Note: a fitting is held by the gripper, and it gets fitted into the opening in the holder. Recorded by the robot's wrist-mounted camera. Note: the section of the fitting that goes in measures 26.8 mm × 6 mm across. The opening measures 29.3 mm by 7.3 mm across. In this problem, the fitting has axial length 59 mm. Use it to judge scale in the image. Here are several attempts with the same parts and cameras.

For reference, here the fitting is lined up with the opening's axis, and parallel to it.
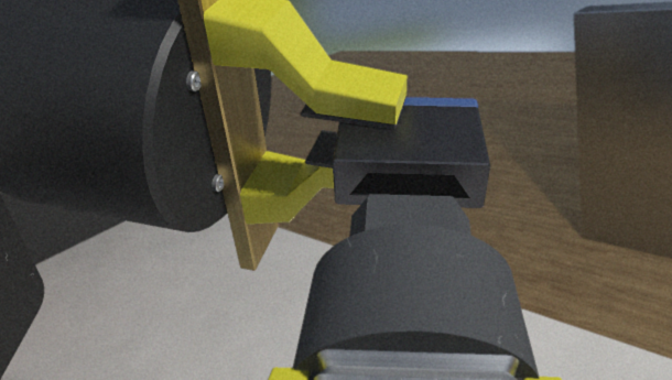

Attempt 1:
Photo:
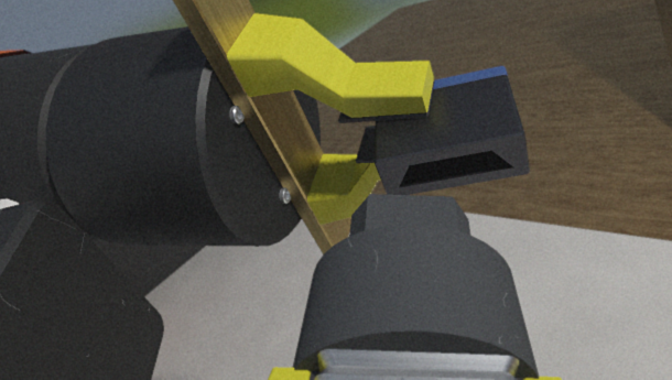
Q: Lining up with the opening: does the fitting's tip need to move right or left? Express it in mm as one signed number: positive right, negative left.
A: 10.6
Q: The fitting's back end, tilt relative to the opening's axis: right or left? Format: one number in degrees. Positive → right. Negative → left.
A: -0.8
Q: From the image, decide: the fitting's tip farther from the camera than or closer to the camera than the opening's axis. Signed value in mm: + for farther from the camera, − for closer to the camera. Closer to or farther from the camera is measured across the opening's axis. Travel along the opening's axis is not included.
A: -2.0
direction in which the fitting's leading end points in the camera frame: [0.03, -0.58, 0.81]

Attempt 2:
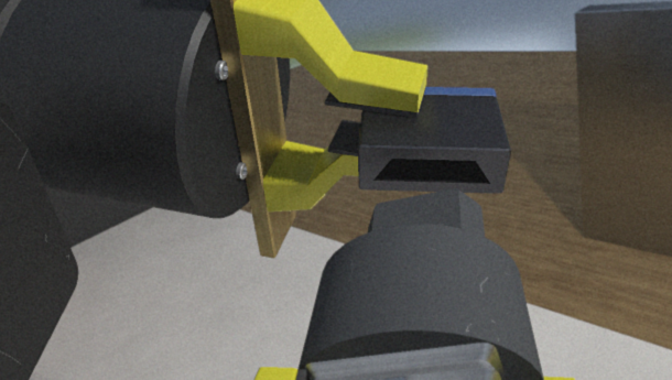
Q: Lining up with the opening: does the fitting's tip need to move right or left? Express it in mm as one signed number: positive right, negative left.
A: 3.5
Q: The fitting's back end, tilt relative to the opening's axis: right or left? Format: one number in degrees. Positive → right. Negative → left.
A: -2.2
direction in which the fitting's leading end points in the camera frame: [0.07, -0.58, 0.81]

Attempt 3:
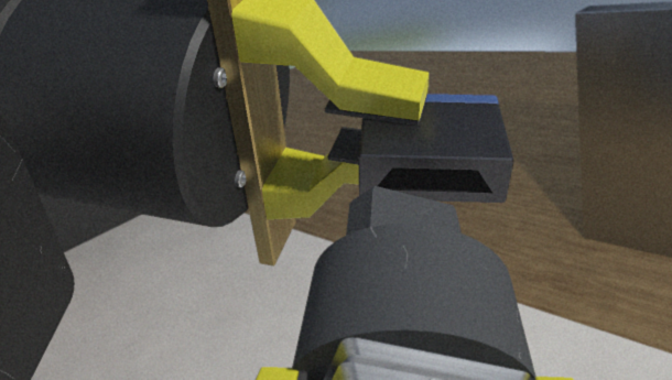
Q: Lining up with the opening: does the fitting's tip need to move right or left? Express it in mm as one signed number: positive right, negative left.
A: 5.8
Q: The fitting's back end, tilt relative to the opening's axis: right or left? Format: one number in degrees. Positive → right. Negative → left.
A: 0.0
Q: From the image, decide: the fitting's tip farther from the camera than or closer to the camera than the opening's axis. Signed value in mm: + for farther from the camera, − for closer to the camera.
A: -0.8
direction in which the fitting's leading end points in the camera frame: [0.03, -0.58, 0.81]

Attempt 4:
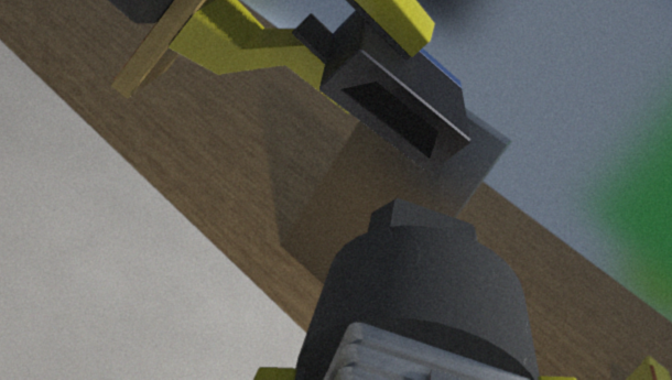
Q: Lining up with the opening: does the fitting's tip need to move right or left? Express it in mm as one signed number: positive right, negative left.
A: -7.0
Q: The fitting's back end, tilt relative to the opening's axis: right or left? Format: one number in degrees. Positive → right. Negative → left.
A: -5.5
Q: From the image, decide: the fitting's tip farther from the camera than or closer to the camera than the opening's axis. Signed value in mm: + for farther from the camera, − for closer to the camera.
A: 19.3
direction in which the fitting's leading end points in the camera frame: [0.13, -0.49, 0.86]

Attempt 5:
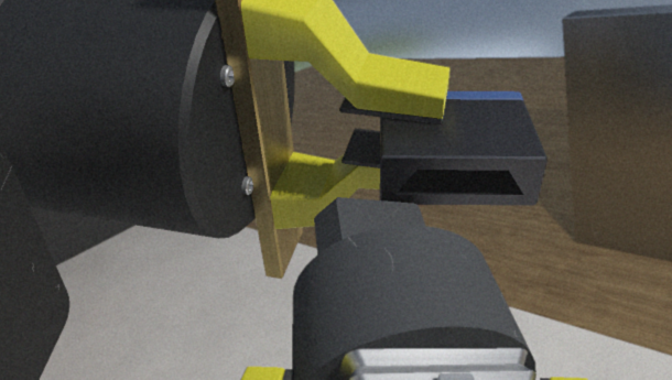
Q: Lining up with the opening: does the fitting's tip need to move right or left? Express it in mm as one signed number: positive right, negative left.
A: 20.0
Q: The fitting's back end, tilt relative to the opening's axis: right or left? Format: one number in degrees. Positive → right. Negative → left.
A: 10.3
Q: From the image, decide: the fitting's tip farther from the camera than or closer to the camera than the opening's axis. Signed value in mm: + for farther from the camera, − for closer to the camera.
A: 4.4
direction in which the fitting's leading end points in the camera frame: [-0.18, -0.55, 0.82]

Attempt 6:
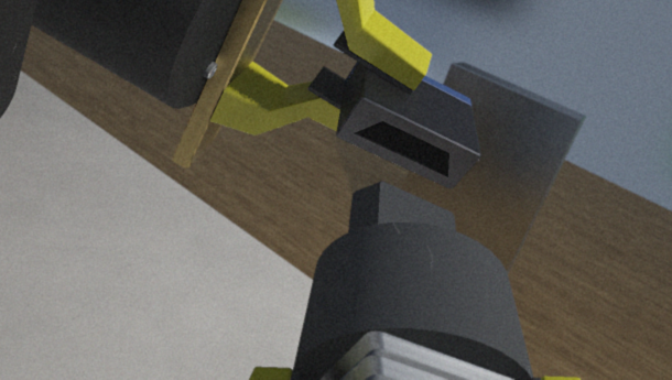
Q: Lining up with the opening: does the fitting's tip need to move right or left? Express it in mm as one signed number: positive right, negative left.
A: -0.1
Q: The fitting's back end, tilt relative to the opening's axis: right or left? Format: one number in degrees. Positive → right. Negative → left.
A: -0.2
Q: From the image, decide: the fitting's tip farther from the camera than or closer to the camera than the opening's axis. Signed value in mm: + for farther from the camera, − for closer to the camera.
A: -0.2
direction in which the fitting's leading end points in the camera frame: [0.04, -0.58, 0.82]

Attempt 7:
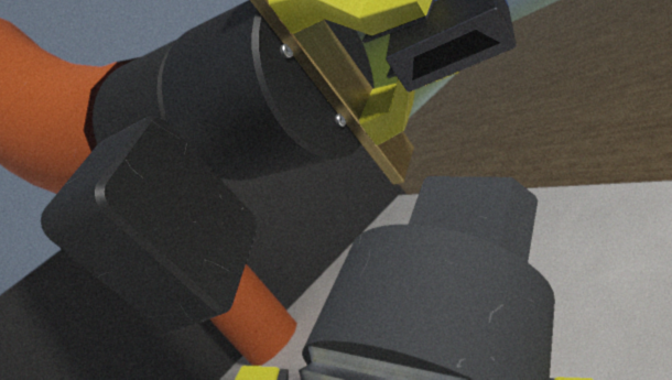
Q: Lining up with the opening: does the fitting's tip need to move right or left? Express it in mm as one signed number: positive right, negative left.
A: -4.7
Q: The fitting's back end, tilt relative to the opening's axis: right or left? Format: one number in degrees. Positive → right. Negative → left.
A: -14.0
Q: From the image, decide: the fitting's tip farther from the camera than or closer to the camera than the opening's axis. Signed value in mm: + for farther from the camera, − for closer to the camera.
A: -0.5
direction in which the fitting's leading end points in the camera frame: [0.32, -0.70, 0.64]
